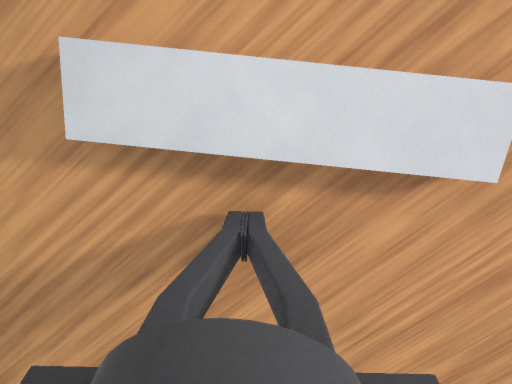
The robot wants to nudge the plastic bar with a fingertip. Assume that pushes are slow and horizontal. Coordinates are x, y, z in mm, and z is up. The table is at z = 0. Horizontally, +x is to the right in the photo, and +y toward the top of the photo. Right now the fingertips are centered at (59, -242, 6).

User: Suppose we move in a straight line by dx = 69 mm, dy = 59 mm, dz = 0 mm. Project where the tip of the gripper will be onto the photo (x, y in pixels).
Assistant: (384, 114)

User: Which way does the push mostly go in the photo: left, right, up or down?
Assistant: right

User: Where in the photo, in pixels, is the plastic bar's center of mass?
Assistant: (286, 112)

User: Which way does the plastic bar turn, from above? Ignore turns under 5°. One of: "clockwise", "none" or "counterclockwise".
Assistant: counterclockwise

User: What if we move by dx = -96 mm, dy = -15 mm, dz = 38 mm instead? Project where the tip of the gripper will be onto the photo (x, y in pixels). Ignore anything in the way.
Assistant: (32, 282)

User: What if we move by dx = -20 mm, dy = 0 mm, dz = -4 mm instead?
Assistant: (211, 221)
